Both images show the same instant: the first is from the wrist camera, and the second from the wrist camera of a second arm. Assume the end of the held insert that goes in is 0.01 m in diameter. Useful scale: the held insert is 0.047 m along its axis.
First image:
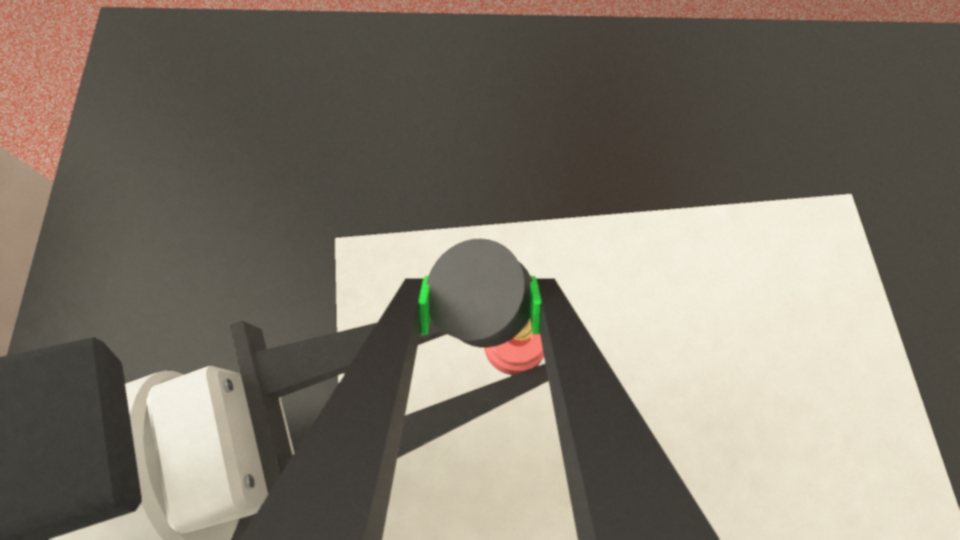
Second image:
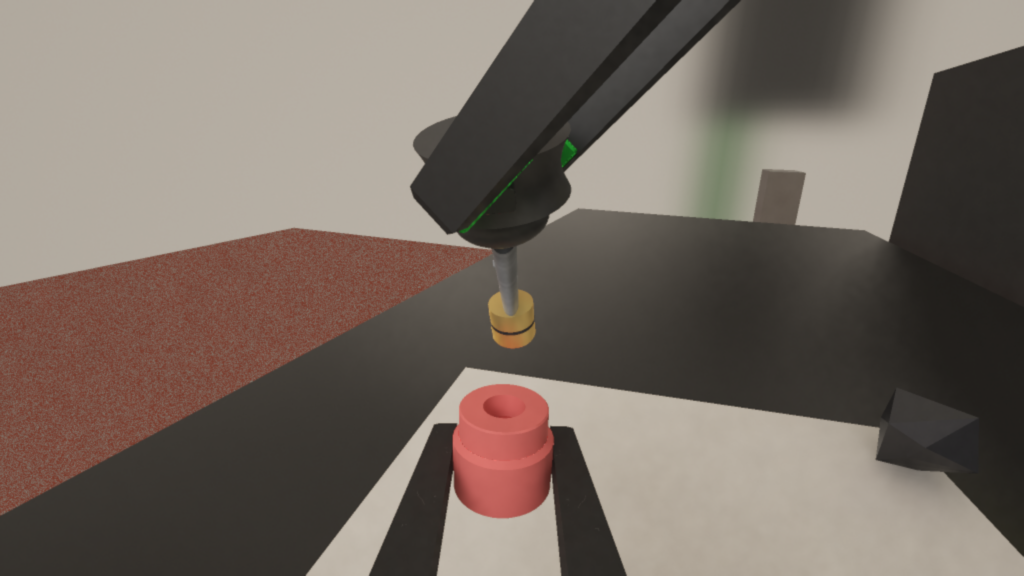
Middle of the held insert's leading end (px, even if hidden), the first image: (522, 325)
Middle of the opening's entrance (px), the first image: (518, 332)
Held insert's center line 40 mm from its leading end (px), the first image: (482, 295)
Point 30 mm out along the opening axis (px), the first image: (524, 312)
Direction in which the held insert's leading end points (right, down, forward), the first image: [0.34, 0.29, 0.89]
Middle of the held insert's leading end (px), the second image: (514, 333)
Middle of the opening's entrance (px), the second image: (504, 406)
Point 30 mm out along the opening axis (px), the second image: (507, 291)
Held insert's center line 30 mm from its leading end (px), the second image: (501, 220)
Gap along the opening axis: 0.0197 m
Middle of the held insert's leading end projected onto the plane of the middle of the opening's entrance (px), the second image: (511, 407)
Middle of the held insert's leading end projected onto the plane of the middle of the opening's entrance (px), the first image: (518, 337)

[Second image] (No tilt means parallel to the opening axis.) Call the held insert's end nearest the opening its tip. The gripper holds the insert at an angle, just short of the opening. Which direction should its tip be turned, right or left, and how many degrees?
Left, 6 degrees

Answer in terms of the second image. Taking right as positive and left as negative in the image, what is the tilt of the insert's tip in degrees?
6°

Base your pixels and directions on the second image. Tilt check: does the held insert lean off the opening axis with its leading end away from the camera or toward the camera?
Away

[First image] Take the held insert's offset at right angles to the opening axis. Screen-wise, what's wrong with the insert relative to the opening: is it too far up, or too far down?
It's too far down on the screen.

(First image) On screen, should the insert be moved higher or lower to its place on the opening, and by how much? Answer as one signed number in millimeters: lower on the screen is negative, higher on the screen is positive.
+2.0 mm
